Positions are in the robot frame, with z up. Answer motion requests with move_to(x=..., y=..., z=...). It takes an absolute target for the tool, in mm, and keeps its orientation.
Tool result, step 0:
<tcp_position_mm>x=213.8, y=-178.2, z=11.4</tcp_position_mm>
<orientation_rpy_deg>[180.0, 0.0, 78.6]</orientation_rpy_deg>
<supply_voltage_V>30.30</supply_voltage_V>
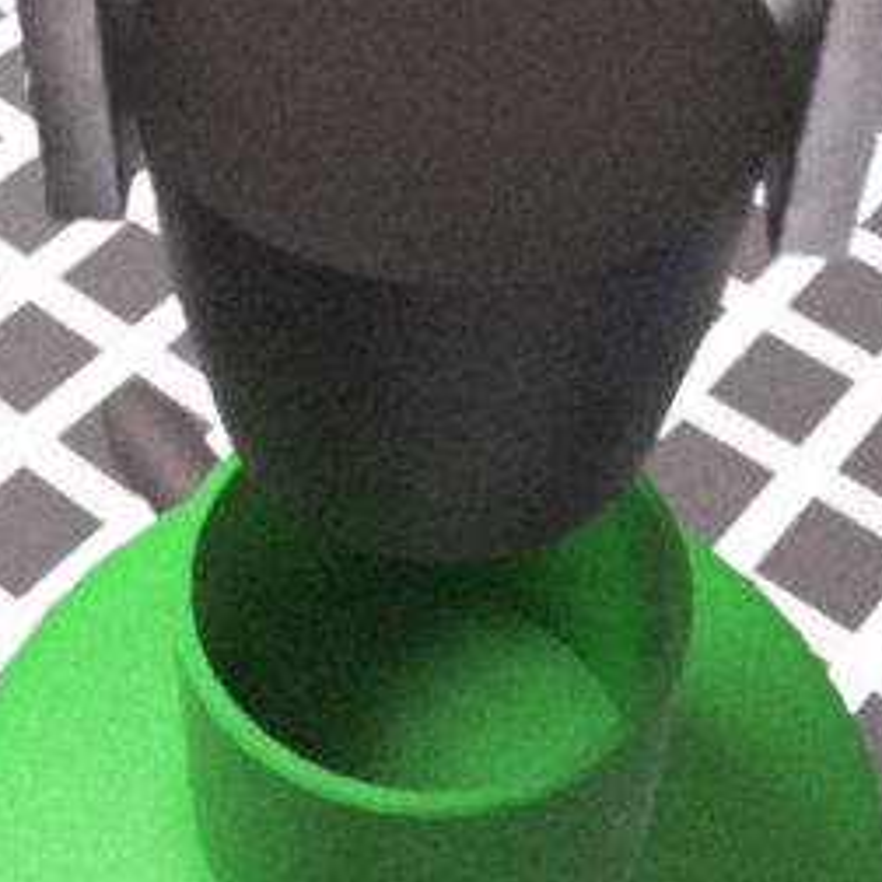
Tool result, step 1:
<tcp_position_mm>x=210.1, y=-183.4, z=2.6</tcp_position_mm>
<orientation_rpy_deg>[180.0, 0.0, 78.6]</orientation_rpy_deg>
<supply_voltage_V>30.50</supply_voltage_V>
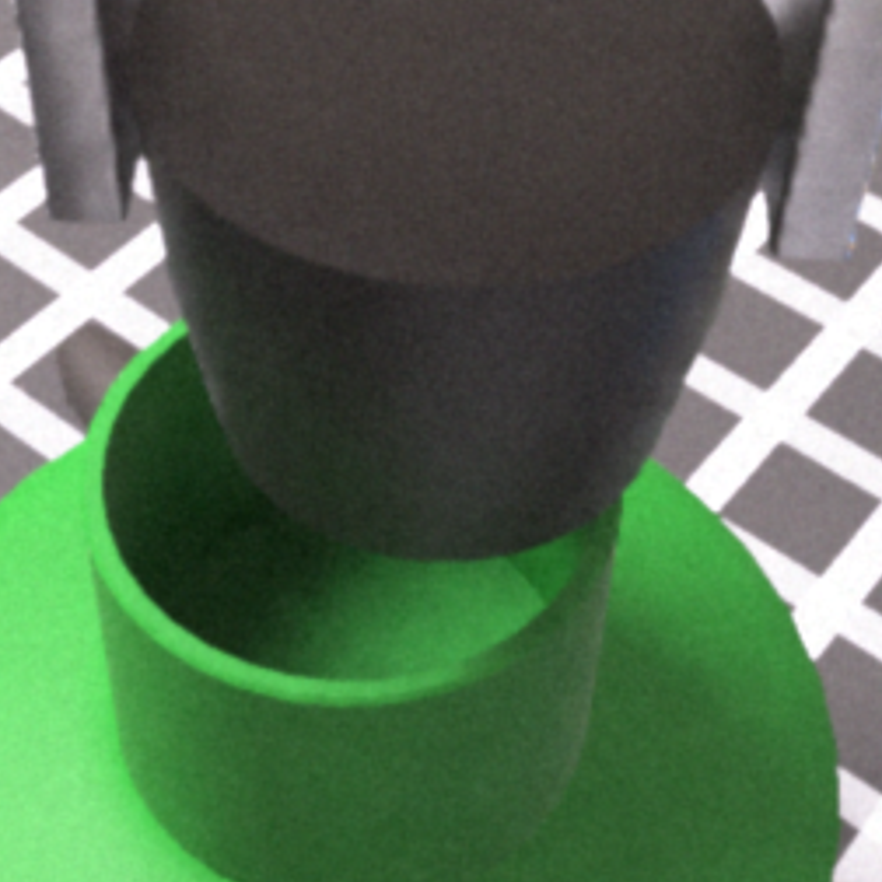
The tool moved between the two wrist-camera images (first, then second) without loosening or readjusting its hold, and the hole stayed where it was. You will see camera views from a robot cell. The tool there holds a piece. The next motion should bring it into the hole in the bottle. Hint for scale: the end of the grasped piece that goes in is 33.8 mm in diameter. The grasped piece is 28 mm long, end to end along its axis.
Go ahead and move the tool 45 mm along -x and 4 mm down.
move_to(x=165.1, y=-183.4, z=-1.4)
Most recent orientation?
[180.0, 0.0, 78.6]
